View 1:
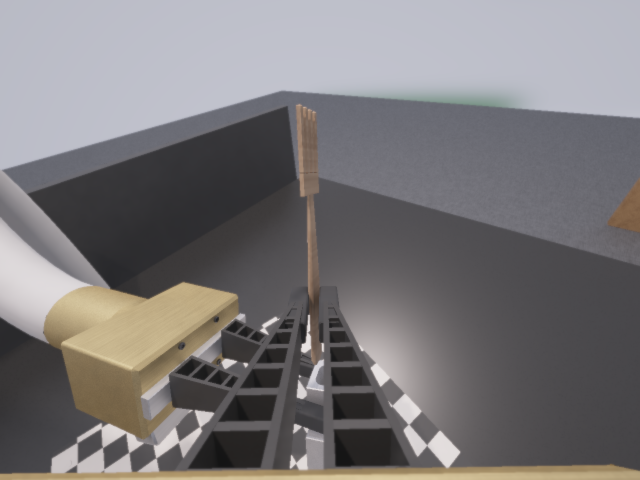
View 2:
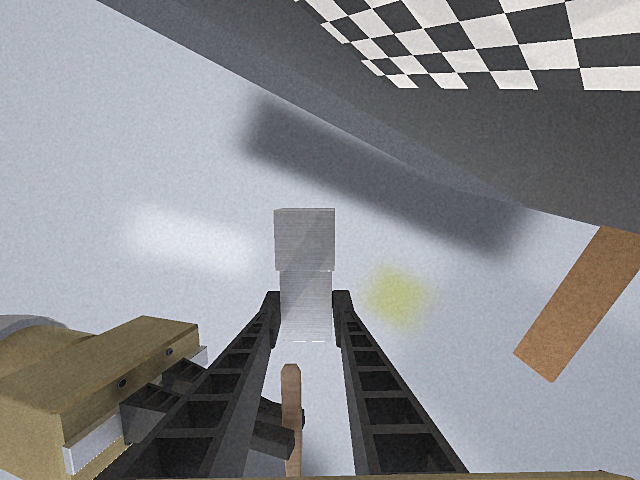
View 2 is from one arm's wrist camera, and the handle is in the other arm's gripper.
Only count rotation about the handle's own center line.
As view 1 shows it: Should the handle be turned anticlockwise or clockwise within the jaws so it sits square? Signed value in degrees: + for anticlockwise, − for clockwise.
20.0
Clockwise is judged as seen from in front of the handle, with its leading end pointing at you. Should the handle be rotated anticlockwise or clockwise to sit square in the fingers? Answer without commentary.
clockwise
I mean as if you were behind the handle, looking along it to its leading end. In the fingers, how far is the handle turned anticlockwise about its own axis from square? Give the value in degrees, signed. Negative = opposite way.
-20.0
